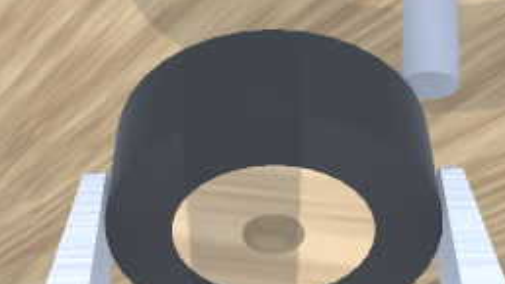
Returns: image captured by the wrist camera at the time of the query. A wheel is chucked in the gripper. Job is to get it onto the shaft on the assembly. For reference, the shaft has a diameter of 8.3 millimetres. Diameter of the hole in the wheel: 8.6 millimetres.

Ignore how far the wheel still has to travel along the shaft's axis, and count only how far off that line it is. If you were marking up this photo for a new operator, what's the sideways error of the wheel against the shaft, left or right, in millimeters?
Left, 22.9 mm

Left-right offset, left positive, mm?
22.9 mm

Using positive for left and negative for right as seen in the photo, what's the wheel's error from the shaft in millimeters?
+22.9 mm

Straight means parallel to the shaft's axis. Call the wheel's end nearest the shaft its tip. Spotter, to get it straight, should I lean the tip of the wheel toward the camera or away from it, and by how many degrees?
Toward the camera, 18°

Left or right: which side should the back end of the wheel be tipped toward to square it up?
Left

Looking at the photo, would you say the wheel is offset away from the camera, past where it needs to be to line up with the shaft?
Yes

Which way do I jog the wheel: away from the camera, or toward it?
toward

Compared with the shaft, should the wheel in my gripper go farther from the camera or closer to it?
It should go closer to the camera.
